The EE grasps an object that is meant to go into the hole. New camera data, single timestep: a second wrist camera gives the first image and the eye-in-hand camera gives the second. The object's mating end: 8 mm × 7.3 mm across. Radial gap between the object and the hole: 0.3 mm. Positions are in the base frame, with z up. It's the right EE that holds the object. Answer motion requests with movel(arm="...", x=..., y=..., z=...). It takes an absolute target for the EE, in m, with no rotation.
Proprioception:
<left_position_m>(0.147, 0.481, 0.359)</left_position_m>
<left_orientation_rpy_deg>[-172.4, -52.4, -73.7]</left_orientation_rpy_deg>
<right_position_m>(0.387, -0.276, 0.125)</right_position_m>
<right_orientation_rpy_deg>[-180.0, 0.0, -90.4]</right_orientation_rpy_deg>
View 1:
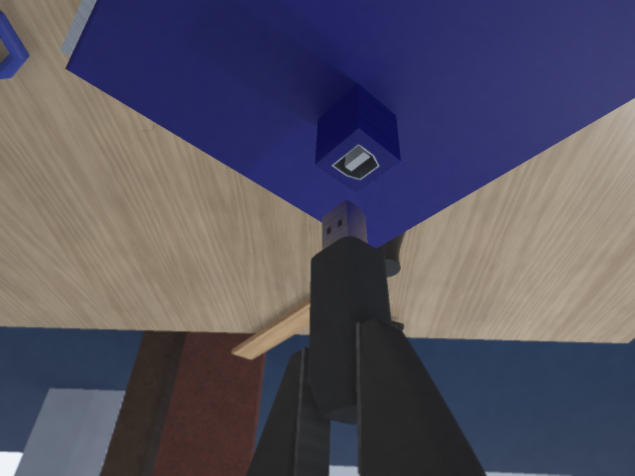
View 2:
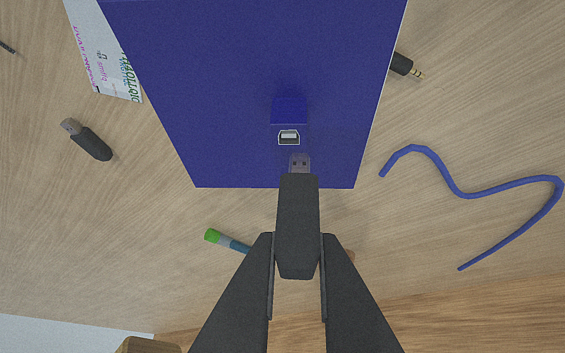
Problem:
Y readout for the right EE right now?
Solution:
-0.276 m

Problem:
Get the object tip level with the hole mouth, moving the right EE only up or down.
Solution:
movel(arm="right", x=0.387, y=-0.276, z=0.112)
